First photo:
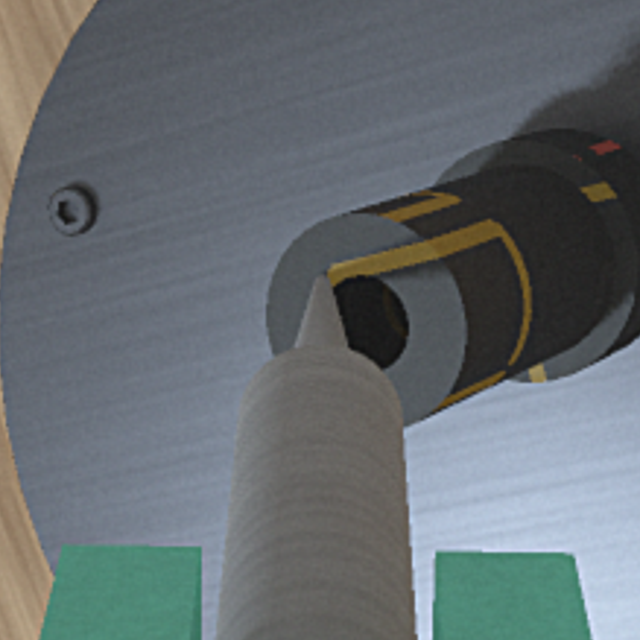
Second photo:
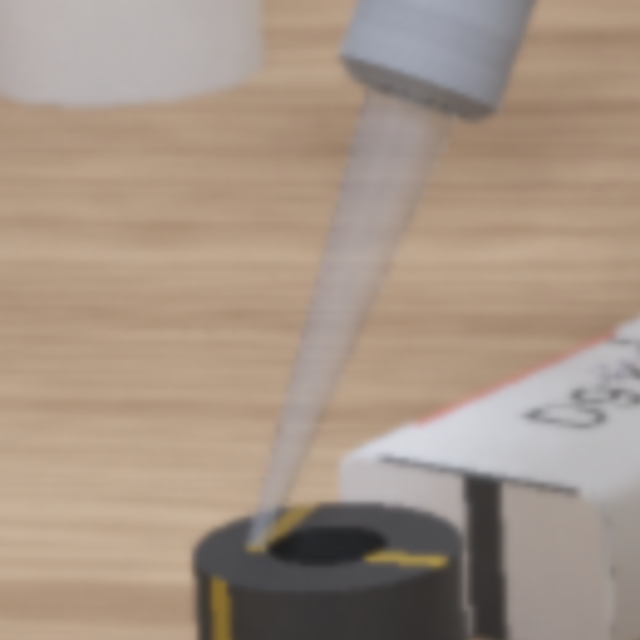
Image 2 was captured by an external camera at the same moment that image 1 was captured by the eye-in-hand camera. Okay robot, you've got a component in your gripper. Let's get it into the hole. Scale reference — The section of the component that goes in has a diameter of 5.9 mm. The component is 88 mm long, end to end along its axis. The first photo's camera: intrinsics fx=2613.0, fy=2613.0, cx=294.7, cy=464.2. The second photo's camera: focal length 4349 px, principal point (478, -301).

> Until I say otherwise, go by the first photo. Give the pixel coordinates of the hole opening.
(364, 324)
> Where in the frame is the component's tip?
(322, 282)
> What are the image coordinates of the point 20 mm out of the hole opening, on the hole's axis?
(233, 375)
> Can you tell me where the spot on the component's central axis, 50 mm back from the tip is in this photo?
(318, 543)
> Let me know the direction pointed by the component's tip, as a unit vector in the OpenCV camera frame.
[0.01, -0.36, 0.93]
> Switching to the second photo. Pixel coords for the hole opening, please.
(327, 545)
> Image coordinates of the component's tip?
(256, 546)
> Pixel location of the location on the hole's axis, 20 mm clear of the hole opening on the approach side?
(310, 230)
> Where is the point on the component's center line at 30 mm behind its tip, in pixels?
(417, 85)
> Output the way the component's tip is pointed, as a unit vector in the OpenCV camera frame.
[-0.33, 0.93, -0.16]
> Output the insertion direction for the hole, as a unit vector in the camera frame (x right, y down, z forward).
[0.05, 0.99, 0.14]
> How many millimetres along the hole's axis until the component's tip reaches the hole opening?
0.4 mm
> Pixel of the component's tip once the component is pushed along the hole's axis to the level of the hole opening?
(256, 553)
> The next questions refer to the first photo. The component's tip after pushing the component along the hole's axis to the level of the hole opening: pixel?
(325, 282)
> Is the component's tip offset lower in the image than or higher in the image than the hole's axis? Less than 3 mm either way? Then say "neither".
higher
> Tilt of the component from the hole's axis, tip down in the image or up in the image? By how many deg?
up, 17°
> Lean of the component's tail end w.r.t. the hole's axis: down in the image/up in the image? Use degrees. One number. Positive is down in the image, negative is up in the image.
17
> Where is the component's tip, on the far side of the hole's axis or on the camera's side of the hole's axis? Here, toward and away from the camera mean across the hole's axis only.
far side
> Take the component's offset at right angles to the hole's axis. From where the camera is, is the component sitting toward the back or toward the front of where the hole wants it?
back
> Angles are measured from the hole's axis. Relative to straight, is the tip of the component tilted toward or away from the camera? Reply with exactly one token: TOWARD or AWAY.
AWAY
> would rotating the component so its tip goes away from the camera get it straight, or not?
no
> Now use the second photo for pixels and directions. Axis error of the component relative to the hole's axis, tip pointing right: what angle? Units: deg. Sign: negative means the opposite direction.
-23
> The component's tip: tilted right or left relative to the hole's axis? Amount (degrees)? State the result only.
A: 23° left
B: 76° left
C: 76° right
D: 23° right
A
